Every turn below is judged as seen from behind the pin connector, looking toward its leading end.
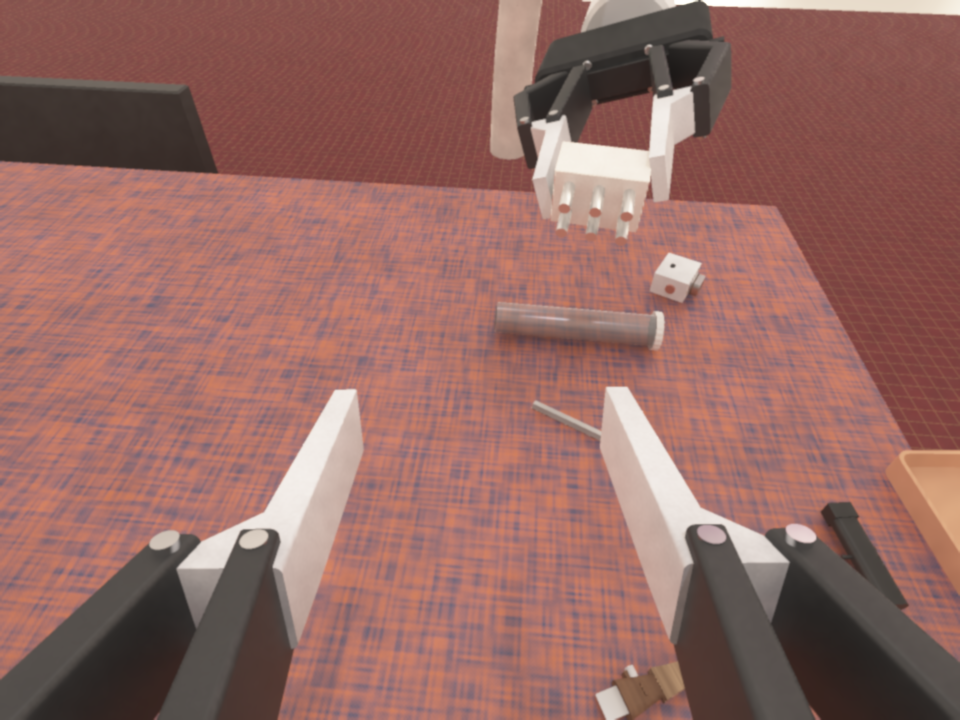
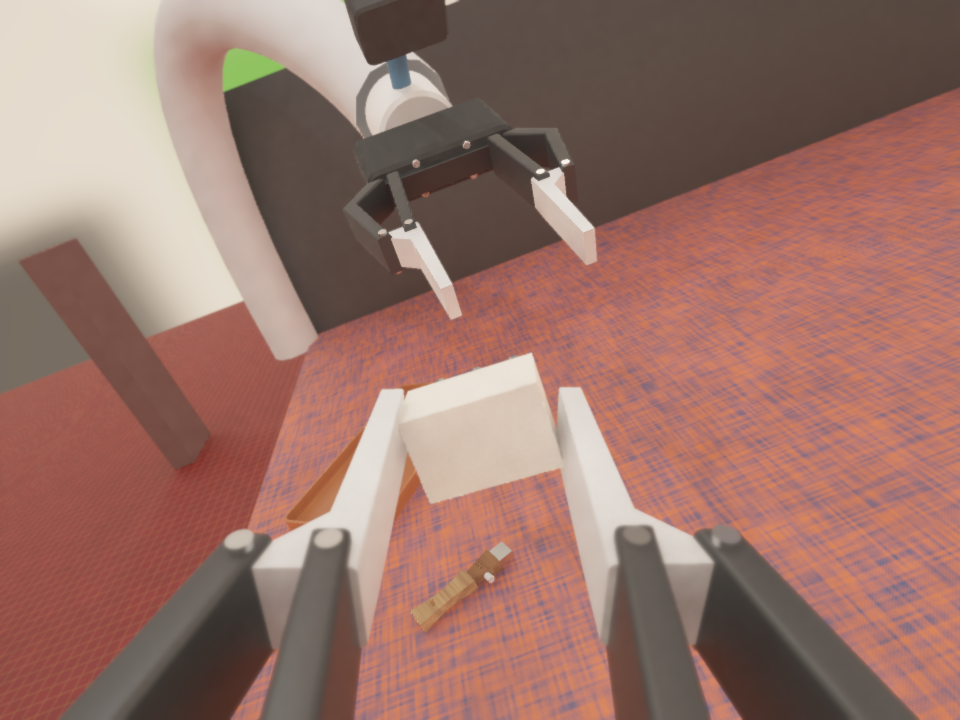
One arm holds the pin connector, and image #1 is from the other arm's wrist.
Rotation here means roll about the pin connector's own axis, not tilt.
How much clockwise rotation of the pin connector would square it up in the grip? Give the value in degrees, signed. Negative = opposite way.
18

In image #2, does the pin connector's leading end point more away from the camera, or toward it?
away

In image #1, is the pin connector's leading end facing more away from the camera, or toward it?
toward

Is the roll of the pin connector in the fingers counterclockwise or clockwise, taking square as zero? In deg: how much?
counterclockwise, 18°
